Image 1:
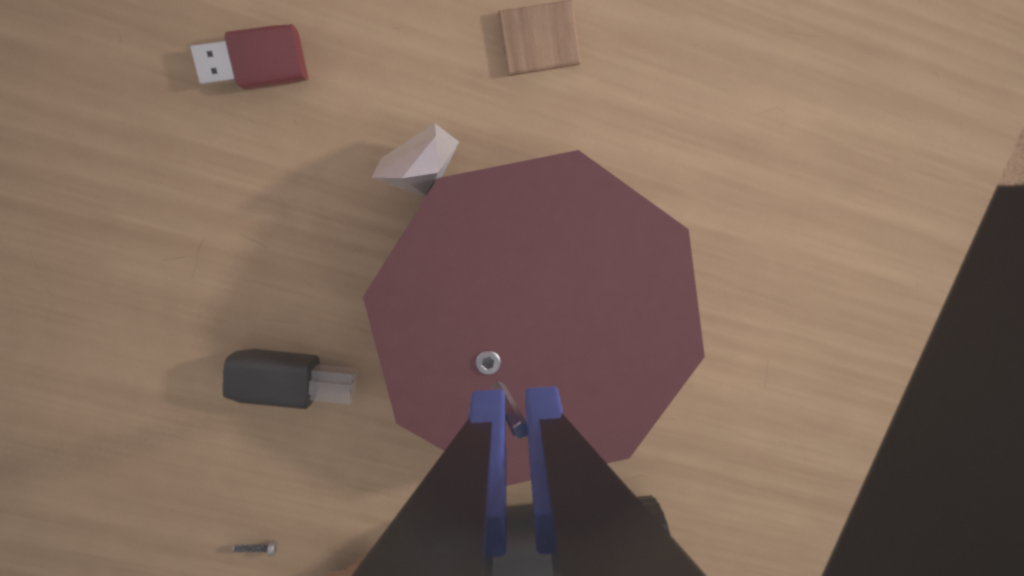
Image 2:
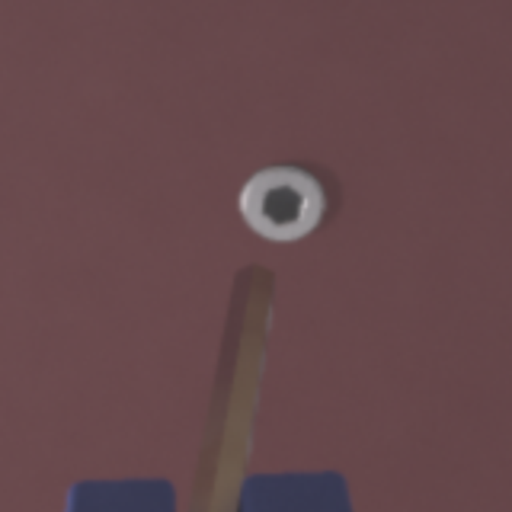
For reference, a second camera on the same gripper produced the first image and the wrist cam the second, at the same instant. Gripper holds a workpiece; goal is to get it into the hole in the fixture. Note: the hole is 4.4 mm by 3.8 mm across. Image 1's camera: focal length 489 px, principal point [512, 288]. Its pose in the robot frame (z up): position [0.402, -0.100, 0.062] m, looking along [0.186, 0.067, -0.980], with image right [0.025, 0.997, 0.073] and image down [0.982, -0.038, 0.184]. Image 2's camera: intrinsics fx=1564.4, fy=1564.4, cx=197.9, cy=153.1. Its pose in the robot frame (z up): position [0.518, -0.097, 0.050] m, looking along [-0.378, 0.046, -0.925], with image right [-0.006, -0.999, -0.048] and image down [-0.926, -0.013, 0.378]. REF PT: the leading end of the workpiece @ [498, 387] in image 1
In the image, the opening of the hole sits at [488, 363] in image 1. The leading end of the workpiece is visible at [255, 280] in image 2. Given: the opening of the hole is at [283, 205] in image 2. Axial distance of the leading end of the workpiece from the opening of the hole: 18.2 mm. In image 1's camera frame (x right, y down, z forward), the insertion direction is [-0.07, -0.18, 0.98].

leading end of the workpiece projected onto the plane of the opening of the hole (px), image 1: [495, 365]

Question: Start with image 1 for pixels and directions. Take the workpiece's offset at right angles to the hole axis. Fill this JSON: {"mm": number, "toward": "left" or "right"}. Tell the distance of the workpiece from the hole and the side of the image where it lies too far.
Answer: {"mm": 2.4, "toward": "right"}

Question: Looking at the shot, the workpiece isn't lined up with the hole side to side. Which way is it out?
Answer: Right

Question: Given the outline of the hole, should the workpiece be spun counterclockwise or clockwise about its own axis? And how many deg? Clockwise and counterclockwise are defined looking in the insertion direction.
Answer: clockwise, 15°

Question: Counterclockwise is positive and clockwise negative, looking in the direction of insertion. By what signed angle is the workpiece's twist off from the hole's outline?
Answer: +15°
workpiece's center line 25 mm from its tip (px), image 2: [221, 472]
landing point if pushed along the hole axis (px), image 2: [258, 196]
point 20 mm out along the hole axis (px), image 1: [489, 386]
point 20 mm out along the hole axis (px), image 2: [283, 300]

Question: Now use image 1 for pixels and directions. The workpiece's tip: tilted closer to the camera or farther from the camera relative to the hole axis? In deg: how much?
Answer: farther, 8°

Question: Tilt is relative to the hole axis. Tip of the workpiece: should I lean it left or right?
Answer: Right.

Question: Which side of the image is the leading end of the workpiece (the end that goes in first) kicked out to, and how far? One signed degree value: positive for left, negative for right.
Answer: 5°

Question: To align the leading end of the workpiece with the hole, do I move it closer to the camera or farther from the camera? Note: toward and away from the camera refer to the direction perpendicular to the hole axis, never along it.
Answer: closer

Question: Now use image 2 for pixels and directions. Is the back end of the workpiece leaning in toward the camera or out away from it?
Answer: away

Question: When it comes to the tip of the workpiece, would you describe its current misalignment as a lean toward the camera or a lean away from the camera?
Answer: Toward
